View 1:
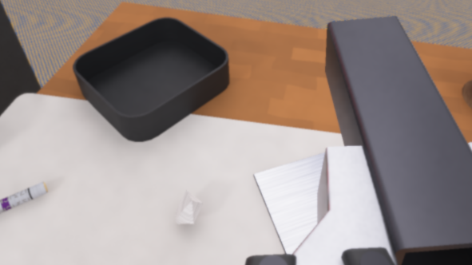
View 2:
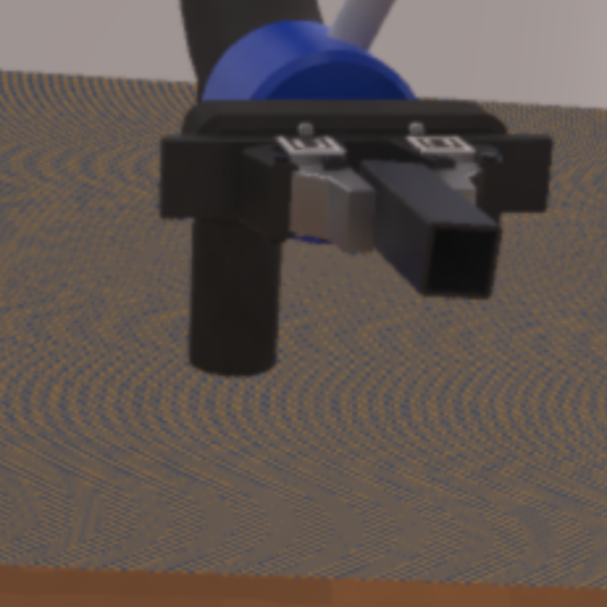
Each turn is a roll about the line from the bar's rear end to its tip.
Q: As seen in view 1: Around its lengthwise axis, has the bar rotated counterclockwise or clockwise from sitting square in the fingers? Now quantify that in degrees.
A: counterclockwise, 5°
